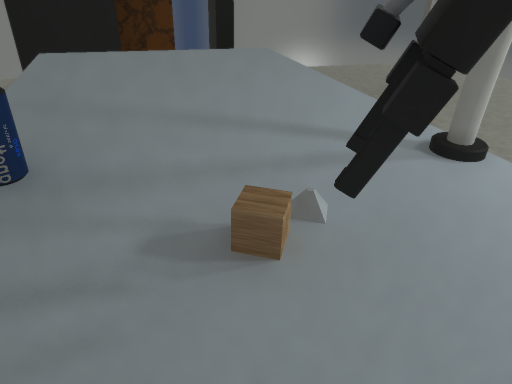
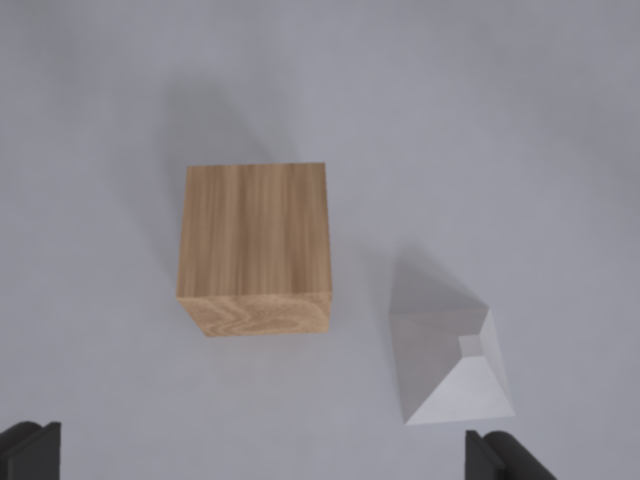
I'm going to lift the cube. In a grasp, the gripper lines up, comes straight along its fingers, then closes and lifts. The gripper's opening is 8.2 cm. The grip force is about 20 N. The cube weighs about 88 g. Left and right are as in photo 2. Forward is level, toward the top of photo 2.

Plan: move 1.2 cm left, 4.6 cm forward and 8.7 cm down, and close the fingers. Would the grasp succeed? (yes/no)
no

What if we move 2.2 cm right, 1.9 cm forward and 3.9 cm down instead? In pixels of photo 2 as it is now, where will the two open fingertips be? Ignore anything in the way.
(214, 401) and (493, 406)

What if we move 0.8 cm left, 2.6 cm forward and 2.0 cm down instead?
(87, 364) and (398, 370)
